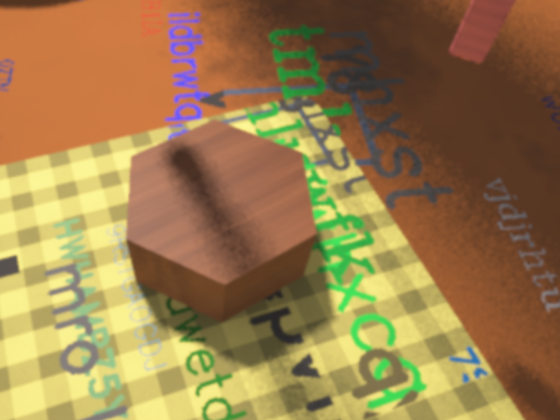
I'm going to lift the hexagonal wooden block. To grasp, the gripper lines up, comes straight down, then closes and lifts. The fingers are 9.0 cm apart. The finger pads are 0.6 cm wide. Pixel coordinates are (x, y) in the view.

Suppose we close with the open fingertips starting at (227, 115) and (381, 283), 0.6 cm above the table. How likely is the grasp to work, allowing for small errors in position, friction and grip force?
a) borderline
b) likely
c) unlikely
c
